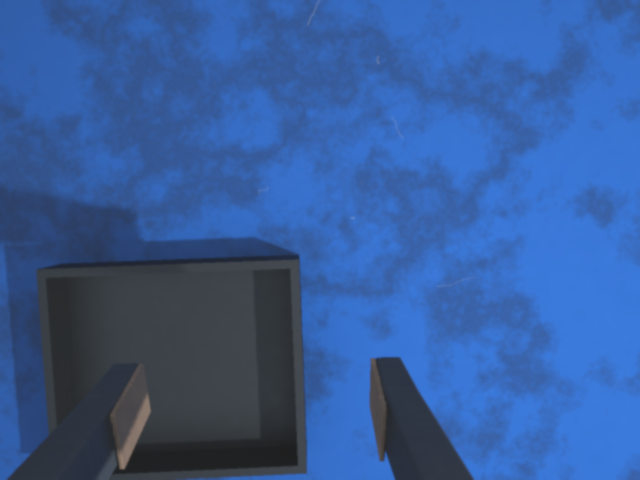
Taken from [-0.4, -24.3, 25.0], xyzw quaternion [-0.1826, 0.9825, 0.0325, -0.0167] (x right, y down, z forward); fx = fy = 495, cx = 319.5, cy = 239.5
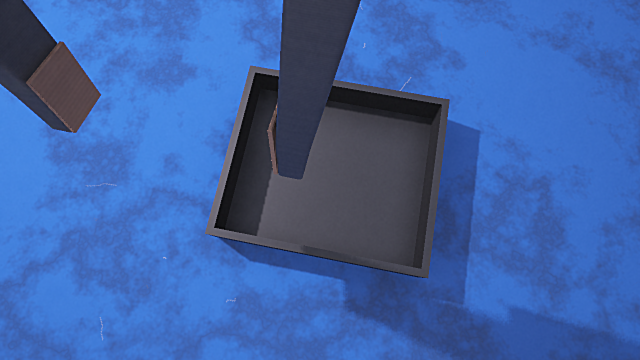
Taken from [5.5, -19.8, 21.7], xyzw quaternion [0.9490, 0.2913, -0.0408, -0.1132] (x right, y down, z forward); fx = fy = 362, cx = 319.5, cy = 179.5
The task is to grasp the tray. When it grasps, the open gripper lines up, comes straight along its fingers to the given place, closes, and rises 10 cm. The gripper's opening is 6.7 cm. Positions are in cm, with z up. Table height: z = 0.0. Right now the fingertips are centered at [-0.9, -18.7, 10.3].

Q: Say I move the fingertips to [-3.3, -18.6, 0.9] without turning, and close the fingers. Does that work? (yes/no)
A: yes

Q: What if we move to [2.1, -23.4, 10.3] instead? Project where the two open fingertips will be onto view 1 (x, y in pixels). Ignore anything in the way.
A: [103, 205] and [332, 201]
